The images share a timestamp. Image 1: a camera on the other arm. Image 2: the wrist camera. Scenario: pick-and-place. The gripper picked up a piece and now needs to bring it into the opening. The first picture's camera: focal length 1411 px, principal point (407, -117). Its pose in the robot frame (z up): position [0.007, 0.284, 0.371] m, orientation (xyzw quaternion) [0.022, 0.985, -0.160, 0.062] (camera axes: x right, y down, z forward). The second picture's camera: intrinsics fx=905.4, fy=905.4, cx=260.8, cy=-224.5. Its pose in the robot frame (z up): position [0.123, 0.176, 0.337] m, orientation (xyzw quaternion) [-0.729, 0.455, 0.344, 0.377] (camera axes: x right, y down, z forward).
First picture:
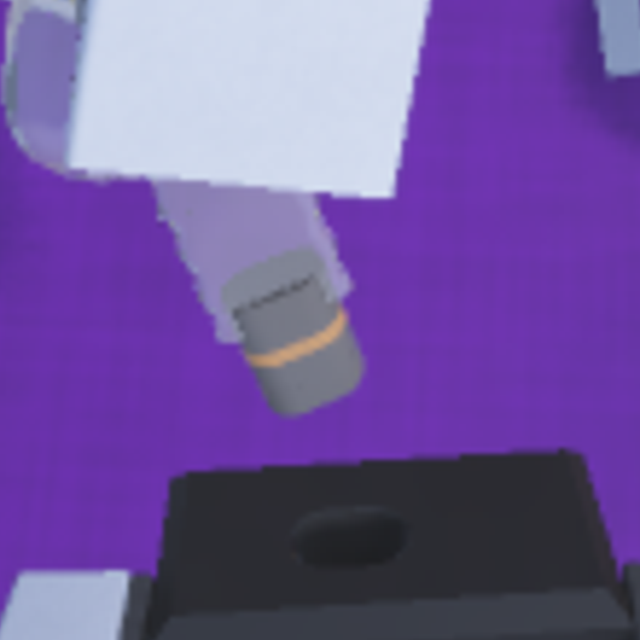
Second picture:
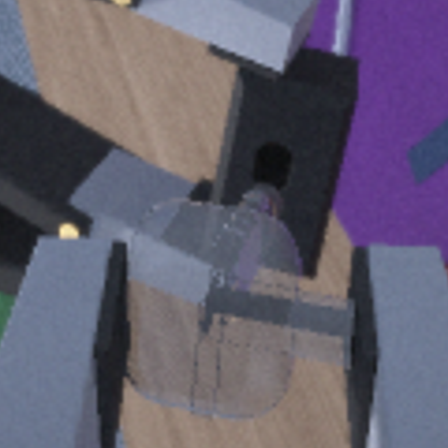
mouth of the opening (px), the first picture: (350, 536)
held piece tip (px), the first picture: (316, 384)
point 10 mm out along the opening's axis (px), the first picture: (347, 435)
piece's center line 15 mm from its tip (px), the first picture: (257, 246)
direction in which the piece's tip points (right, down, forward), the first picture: [0.30, 0.88, 0.37]
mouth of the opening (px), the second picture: (272, 167)
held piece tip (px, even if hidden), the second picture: (264, 210)
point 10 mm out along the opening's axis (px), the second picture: (266, 203)
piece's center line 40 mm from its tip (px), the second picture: (201, 320)
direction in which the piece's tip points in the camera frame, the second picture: [0.20, 0.12, 0.97]
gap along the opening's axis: 0.015 m
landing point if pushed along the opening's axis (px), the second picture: (274, 156)
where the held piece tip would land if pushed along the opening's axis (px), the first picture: (322, 539)
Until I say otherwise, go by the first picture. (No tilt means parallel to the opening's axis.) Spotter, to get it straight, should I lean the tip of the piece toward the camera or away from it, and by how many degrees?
Toward the camera, 8°
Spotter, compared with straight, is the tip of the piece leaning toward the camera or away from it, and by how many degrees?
Away from the camera, 8°
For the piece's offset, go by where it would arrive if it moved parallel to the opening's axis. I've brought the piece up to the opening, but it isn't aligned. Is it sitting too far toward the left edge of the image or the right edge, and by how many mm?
The left edge, 2 mm
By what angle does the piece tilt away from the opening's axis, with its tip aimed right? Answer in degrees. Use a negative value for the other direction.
17
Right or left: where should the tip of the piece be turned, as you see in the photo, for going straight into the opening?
left
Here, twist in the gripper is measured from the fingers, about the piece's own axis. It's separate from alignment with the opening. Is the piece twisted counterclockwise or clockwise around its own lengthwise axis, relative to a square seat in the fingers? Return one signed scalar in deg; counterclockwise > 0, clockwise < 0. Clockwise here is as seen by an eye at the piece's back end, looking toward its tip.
-3
